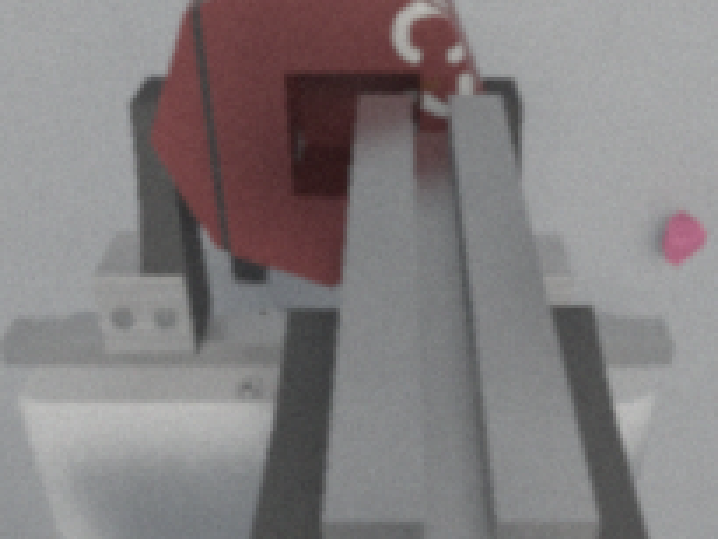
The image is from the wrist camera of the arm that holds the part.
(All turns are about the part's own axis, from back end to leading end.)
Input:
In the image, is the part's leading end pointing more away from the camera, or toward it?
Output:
Away
